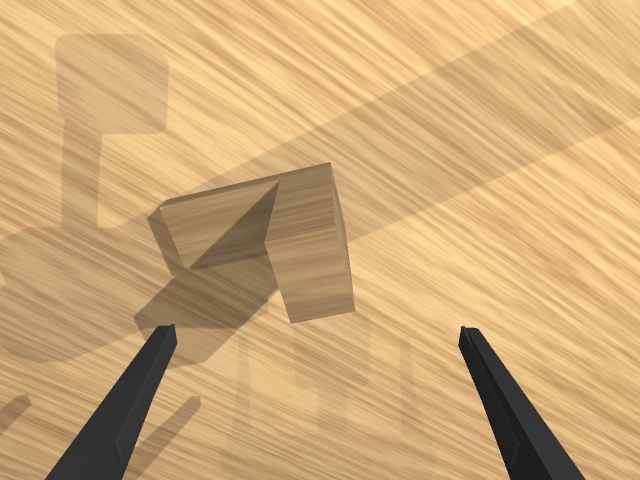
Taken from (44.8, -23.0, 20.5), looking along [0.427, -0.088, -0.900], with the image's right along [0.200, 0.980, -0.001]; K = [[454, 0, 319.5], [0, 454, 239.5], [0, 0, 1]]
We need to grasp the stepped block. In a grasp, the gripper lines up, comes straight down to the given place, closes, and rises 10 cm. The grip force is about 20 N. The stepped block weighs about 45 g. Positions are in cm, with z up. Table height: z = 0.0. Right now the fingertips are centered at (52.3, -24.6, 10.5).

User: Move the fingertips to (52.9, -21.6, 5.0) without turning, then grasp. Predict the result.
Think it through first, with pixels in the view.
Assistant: Open fingertips: (297, 243) and (499, 245)
Their height above the table: 5.0 cm
Way in: a finger hits the stepped block at (293, 265).
Answer: A finger hits the stepped block on the way in.

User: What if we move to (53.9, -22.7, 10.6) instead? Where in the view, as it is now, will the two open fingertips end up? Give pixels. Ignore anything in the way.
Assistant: (256, 369) and (530, 371)

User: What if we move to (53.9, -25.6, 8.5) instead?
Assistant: (180, 340) and (414, 341)

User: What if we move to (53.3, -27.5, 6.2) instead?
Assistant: (143, 295) and (350, 297)

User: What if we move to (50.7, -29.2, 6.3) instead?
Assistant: (68, 243) and (288, 245)
